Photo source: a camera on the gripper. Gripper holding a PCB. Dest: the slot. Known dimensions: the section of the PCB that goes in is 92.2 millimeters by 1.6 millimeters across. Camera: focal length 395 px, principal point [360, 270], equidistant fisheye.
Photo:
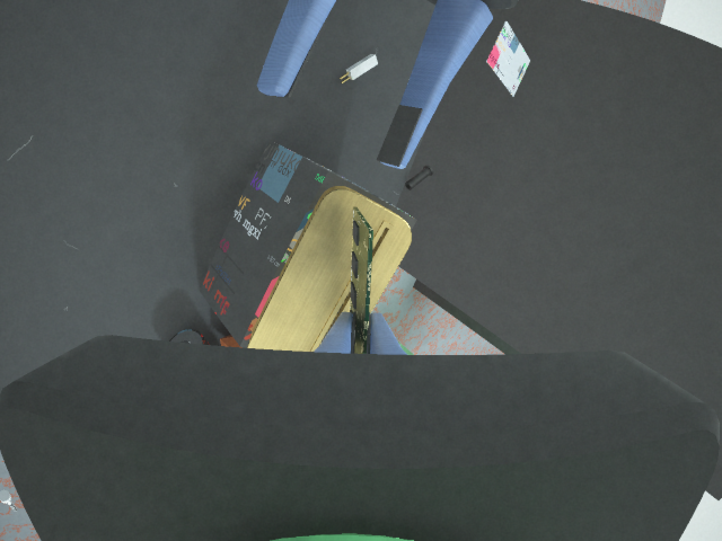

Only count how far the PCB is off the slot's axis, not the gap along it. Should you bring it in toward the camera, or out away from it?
Out away from it
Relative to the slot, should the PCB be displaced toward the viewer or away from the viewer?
Away from the viewer
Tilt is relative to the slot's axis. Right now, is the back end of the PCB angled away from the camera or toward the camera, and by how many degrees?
Away from the camera, 2.8 degrees
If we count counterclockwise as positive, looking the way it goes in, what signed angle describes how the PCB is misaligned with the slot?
27.0°
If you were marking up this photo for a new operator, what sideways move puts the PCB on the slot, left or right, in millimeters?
Left, 4.5 mm
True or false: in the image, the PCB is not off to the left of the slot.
True
